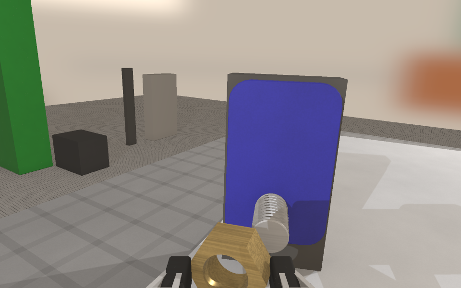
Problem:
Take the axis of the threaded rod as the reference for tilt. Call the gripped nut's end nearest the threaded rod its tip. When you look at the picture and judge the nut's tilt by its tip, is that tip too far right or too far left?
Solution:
The tip is too far right.

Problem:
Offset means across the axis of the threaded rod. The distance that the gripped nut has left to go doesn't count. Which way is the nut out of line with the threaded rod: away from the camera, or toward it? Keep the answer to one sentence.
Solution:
It is out of line away from the camera.

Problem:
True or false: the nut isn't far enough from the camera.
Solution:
False

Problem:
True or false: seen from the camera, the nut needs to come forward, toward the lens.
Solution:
True

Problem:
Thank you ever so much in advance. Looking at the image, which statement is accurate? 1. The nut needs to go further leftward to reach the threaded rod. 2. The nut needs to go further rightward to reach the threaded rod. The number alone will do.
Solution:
2

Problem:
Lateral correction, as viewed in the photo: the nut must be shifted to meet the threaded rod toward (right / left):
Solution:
Right

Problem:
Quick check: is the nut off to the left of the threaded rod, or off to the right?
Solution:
It's off to the left.
